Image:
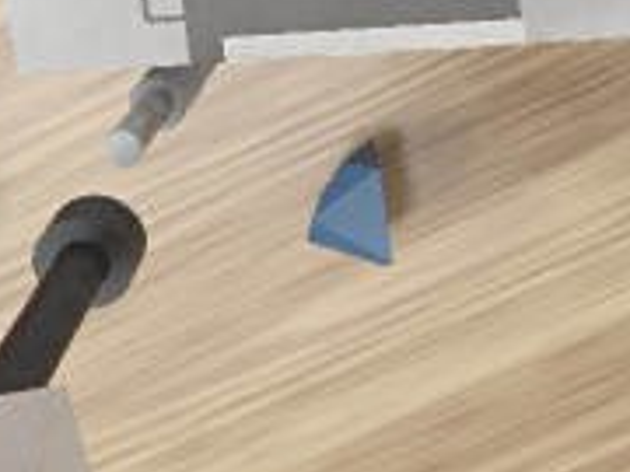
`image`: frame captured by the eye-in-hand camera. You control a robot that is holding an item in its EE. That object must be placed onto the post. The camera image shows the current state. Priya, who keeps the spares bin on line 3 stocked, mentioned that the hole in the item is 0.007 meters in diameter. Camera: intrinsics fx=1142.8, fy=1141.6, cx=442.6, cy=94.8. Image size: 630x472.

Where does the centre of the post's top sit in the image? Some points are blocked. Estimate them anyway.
(122, 149)
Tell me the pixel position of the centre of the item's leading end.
(98, 237)
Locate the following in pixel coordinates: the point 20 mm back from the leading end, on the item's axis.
(64, 295)
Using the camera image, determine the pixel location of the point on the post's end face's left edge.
(103, 149)
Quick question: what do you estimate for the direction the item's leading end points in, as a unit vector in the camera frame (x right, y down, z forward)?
[-0.02, -0.32, 0.95]
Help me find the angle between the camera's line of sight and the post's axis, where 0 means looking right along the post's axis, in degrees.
23.5
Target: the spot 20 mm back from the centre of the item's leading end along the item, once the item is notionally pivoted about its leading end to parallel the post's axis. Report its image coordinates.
(63, 290)
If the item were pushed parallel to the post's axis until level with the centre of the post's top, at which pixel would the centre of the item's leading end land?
(109, 221)
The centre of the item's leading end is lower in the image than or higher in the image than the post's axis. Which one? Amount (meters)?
0.013 m lower
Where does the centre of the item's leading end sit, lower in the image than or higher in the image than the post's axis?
lower
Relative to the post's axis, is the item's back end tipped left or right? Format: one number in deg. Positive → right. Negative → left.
0.0
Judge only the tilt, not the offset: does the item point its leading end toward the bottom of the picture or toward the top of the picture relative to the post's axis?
up
